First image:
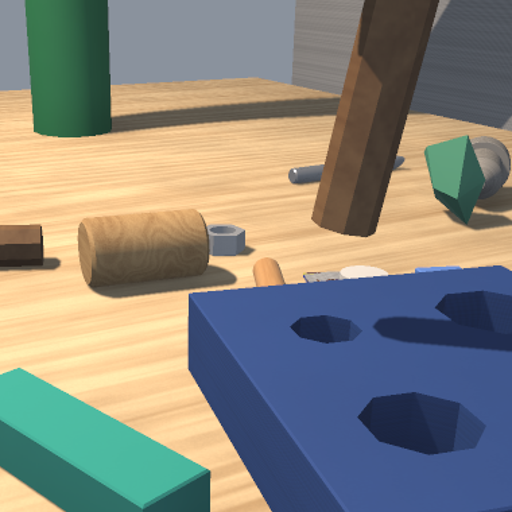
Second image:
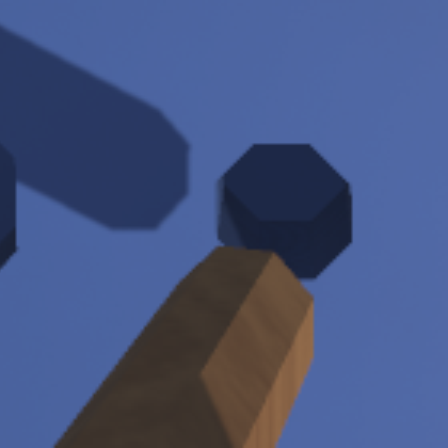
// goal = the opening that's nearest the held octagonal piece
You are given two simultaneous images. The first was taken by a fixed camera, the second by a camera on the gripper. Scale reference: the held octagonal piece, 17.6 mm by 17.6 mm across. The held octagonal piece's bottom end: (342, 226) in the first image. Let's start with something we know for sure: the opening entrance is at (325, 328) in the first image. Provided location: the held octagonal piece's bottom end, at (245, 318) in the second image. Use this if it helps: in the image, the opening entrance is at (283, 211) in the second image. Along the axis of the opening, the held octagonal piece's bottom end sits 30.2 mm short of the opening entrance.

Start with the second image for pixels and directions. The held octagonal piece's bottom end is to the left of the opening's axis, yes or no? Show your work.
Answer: Tip at (245, 318), opening at (283, 211)
Gap along the axis ≈ 30.2 mm
Pushed straight in, it lands at (250, 239)
Its miss has a component of 32.2 px to the left
Scale that way ≈ 6.76 px/mm
Offset = 32.2 / 6.76 = 4.8 mm
Answer: Yes
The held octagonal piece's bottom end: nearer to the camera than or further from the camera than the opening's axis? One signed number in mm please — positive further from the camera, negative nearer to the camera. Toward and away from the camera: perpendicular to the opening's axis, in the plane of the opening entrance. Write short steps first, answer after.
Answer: The second image: tip at (245, 318), opening at (283, 211)
The first image: tip at (342, 226), opening at (325, 328)
Let g be the gap along the axis, d the offset away from the second image's camera, and s the offset to the right in the second image
s ≈ -4.8 mm
In the second image it looks 13.2 mm out along the axis: 0.3 g + 0.95 d + 0.03 s = 13.2
In the first image it looks 30.1 mm out along the axis: 0.92 g + 0.36 d - 0.14 s = 30.1
Solving: g = 30.2 mm, d = 4.5 mm
Answer: 4.5
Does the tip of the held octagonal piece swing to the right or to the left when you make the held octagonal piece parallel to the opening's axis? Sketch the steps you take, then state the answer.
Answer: Tip at (245, 318)
30 mm back along its center line: (191, 411)
If it were straight, that would be at (238, 425)
The difference has a component of 48.3 px to the left
At about 9.19 px/mm, that's 48.3 / 9.19 = 5.3 mm
Its back end leans asin(5.3 / 30) = 10° that way, so its tip points to the right
Answer: Left
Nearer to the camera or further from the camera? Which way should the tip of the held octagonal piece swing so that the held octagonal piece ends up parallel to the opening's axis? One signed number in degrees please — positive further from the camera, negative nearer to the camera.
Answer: -2
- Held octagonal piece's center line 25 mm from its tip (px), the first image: (364, 141)
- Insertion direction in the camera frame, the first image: [-0.01, 0.92, 0.39]
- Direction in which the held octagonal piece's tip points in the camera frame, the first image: [-0.19, 0.91, 0.37]
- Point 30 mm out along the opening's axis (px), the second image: (283, 286)
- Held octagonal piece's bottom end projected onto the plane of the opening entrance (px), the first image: (335, 321)
